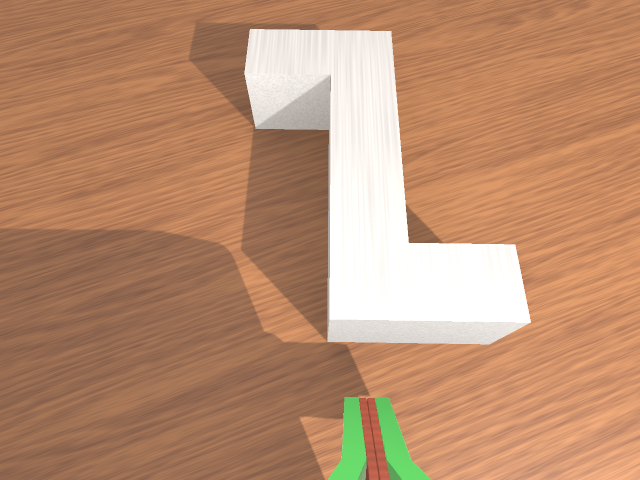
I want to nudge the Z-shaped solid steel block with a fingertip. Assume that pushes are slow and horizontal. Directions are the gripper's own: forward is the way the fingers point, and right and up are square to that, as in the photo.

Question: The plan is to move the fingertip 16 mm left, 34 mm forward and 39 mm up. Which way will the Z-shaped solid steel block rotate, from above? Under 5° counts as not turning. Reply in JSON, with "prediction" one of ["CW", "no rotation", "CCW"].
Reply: {"prediction": "CW"}

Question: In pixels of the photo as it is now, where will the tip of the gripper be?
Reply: (317, 264)

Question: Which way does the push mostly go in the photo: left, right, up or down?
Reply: up

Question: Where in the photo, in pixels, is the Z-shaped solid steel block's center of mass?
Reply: (361, 175)

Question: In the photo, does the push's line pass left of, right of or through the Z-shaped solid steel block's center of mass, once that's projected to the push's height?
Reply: Left of it

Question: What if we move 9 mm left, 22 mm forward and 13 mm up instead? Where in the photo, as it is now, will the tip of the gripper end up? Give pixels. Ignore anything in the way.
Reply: (334, 342)

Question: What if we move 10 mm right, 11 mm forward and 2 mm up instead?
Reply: (391, 387)
